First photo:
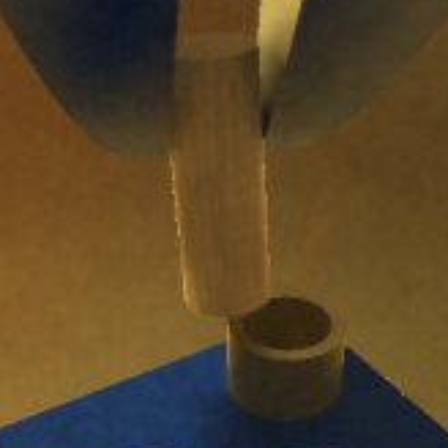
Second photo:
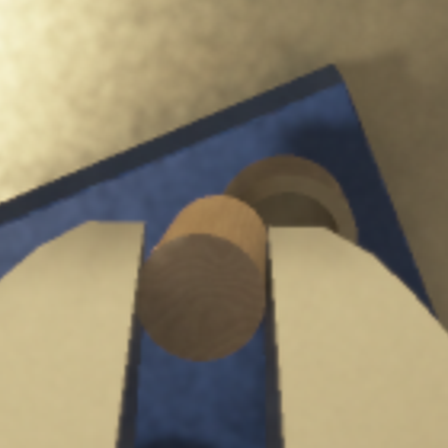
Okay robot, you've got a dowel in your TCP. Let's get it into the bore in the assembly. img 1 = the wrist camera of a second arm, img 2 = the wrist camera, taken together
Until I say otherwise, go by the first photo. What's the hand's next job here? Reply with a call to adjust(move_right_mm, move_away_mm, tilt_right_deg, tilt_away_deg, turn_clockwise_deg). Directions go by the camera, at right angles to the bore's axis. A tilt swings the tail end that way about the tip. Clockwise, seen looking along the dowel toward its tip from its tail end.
adjust(9.3, 0.8, 5, -8, 0)
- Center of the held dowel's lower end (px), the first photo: (227, 296)
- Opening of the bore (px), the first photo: (287, 322)
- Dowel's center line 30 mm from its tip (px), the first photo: (212, 93)
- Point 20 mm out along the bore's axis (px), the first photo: (294, 207)
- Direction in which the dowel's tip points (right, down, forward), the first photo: [0.08, 0.80, 0.60]
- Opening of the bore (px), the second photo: (287, 243)
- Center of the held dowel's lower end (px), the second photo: (218, 245)
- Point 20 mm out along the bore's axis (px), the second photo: (297, 292)
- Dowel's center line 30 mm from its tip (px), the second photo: (203, 286)
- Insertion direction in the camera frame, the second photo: [0.04, -0.30, 0.95]
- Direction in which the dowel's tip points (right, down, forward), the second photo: [0.10, -0.15, 0.98]
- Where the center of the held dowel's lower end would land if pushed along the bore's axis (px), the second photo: (218, 234)
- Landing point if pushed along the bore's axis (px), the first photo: (227, 324)
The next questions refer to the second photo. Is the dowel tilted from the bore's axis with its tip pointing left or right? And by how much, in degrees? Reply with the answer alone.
Right, 2°
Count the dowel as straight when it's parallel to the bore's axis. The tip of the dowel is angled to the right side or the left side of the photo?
It is angled to the right side.
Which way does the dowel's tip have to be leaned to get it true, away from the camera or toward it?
Toward
